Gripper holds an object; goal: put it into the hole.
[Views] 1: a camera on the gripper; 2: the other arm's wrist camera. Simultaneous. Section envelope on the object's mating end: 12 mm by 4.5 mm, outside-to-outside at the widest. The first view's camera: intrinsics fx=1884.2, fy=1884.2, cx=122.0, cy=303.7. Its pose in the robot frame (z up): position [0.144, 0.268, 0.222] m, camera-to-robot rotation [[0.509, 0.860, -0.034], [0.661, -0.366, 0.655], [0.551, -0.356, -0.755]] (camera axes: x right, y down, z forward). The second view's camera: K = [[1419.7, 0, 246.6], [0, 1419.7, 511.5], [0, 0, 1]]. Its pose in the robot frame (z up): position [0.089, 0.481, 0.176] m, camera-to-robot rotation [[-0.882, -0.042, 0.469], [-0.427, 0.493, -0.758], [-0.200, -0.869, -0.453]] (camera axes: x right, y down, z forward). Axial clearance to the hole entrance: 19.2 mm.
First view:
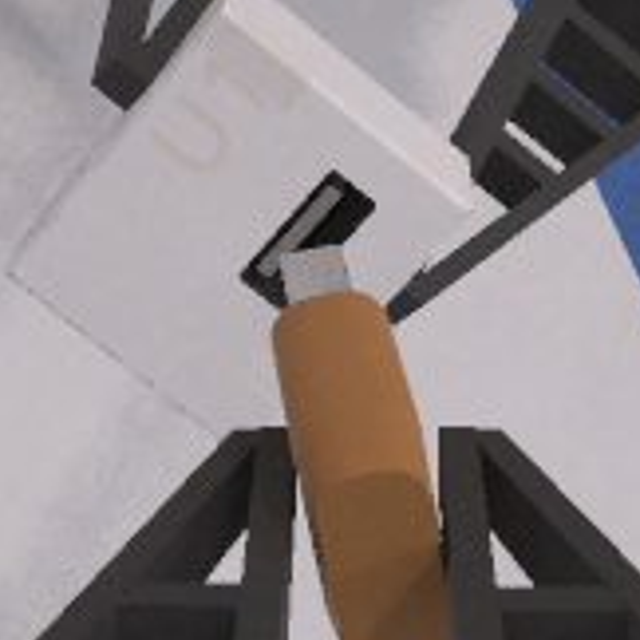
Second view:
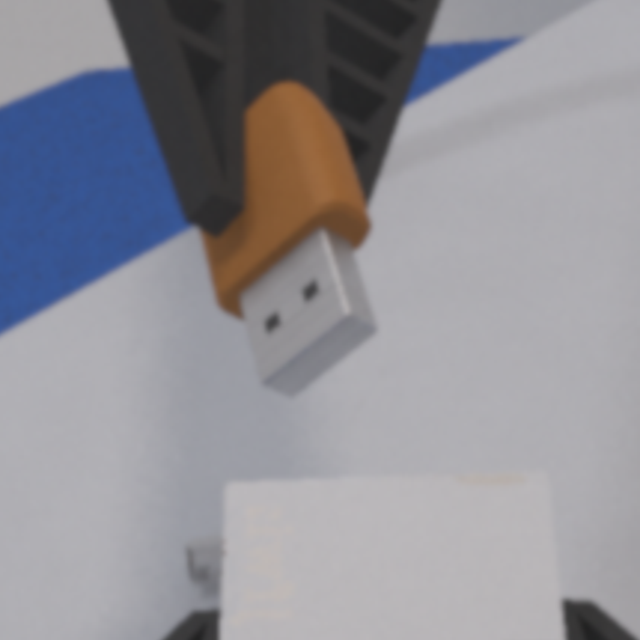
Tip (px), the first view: (323,319)
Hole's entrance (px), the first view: (306,241)
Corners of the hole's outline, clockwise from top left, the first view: (332,167), (379,205), (281,313), (236,276)
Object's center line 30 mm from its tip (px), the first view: (383,564)
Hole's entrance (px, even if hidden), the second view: (336,540)
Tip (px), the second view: (319,359)
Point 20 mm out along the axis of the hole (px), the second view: (333,362)
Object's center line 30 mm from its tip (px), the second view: (259,146)
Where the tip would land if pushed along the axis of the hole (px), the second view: (320,532)
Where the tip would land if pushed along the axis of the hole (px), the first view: (330,237)

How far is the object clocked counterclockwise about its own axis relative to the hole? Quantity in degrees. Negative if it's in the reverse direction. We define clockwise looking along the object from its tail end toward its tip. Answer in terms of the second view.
50

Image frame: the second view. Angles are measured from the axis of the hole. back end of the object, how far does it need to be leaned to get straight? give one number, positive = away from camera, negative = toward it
-2°

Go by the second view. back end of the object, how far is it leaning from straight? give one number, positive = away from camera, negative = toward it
+2°

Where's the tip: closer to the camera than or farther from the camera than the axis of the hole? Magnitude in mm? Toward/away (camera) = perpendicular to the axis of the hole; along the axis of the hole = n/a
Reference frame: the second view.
Closer, 1.5 mm

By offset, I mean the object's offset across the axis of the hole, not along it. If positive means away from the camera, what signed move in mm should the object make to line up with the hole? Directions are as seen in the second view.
+1.5 mm

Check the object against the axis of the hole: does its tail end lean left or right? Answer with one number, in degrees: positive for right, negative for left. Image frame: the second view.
-12

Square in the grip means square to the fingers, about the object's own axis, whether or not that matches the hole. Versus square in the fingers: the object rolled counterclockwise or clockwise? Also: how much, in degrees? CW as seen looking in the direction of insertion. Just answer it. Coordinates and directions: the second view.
Counterclockwise, 9 deg
